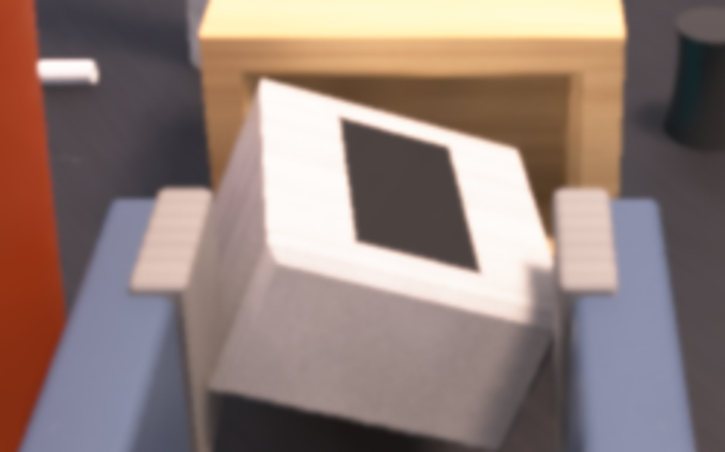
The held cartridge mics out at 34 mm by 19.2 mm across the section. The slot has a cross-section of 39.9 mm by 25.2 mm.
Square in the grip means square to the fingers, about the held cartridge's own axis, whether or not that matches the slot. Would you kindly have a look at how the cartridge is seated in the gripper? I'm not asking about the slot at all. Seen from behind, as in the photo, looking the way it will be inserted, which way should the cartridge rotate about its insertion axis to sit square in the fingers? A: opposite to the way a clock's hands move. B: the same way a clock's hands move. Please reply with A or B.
A
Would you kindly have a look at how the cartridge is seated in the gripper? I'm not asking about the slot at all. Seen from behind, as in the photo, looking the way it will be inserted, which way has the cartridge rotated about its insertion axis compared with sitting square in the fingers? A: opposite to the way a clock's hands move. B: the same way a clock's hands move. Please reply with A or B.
B
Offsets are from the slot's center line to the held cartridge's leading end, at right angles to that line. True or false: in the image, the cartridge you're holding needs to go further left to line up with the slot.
False
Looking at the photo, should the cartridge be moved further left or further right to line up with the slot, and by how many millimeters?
Further right, 6.4 mm
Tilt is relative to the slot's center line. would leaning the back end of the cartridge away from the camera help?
yes
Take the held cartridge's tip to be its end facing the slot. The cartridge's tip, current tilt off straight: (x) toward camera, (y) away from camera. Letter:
y
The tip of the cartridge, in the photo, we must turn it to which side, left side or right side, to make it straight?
right
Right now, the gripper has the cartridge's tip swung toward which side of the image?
Left
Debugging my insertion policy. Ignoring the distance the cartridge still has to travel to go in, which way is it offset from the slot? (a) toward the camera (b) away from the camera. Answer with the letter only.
a
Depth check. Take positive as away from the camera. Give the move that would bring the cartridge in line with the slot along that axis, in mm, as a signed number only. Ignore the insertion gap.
+0.8
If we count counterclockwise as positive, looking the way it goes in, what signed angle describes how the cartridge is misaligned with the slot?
-22.4°
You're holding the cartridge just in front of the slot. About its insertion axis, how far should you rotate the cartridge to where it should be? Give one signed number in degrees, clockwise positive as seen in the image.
-22.4°
